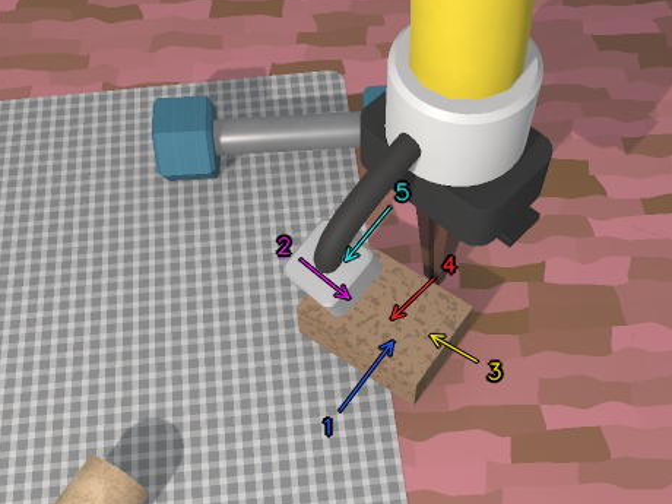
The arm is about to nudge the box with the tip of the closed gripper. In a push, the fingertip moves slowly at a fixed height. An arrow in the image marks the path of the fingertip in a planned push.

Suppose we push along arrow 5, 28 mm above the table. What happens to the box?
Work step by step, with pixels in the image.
The push goes from [389, 207] to [345, 260].
In the image, it goes mostly down.
The center of mass is at [383, 319]. Projected to the push's height, it's at [384, 310].
The push's line passes left of the center of mass.
Pushing down, left of the center of mass, turns it counterclockwise.
Answer: It slides, and turns counterclockwise by about 15° (seen from above).
